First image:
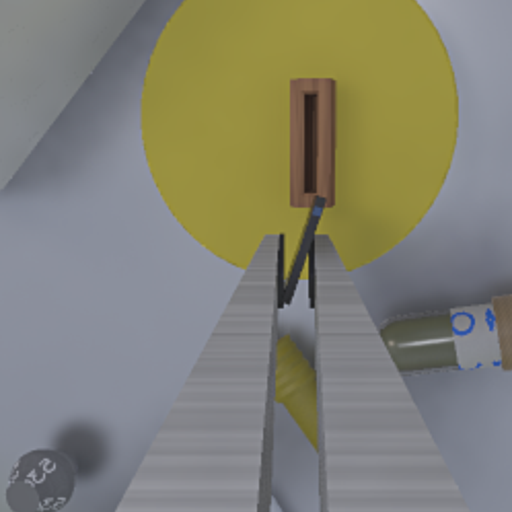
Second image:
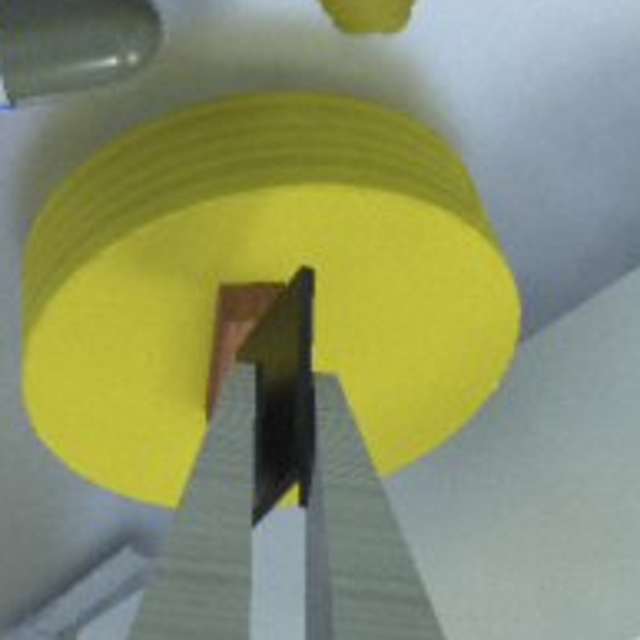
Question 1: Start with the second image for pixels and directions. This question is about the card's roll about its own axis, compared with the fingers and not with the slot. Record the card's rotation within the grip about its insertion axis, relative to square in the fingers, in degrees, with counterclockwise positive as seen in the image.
-19°
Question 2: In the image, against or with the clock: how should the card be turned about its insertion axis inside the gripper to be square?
against the clock
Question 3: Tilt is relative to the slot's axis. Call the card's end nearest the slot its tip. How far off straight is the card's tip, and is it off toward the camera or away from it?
2°, toward the camera
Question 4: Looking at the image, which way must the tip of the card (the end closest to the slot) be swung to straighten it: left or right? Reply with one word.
left
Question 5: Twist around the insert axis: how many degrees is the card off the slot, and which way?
18°, clockwise
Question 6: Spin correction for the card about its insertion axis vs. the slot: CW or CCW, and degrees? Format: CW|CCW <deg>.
CCW 18
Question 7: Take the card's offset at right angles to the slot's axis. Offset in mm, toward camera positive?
23.7 mm
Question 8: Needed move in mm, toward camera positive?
-23.7 mm
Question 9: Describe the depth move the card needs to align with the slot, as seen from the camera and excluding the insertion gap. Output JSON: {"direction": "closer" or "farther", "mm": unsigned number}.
{"direction": "farther", "mm": 23.7}
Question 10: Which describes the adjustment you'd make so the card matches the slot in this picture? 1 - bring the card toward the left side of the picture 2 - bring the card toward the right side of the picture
1
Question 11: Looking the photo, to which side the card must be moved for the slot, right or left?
Left
